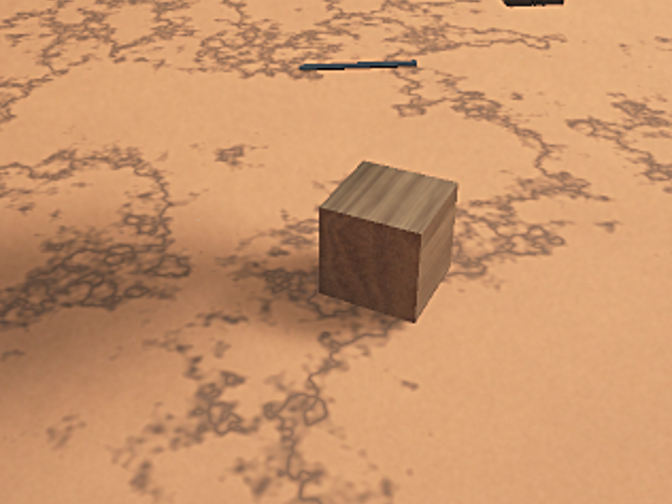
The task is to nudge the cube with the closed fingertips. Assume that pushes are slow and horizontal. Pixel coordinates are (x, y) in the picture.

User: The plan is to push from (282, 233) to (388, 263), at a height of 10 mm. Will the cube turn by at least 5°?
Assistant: Yes
